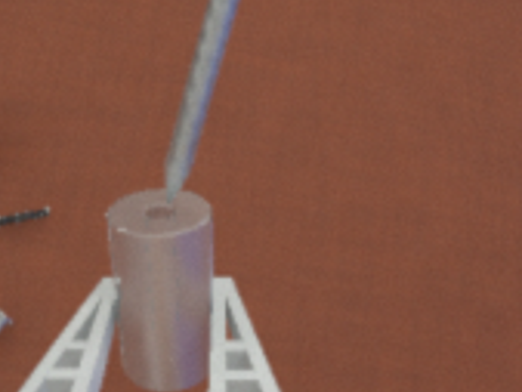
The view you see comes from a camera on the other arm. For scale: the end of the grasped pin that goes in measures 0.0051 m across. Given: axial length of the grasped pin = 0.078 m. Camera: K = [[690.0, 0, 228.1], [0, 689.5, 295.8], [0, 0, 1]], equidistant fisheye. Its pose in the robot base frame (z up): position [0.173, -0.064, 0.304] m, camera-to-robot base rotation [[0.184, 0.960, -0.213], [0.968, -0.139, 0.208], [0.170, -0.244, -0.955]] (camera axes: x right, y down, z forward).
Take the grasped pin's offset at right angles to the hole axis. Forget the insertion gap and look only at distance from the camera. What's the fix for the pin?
Move it toward the camera.
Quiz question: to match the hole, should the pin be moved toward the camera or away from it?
Toward it
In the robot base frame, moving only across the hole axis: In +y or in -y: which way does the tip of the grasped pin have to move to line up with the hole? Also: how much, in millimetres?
2 mm -y
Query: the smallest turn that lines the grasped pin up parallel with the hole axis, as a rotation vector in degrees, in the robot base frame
[11, -5, 10]
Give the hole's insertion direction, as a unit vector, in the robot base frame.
[0.68, 0.00, -0.73]
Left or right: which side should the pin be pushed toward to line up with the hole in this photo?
left
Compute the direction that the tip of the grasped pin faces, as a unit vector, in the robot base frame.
[0.60, -0.25, -0.76]
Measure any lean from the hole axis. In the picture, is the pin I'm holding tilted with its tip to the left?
Yes
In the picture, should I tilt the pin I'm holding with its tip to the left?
No
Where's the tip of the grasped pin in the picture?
[168, 202]
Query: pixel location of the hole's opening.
[159, 210]
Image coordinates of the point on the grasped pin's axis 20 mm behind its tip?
[194, 106]
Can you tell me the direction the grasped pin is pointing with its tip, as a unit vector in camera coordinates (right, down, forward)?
[-0.27, 0.80, 0.54]
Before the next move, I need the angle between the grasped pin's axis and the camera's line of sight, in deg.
63.1
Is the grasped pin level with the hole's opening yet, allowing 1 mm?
Yes
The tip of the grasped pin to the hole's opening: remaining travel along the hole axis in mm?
0 mm
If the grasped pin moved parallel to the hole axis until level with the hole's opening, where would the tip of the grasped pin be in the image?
[168, 204]
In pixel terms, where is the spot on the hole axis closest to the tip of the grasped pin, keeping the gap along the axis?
[159, 208]
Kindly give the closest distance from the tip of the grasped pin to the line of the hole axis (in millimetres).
3
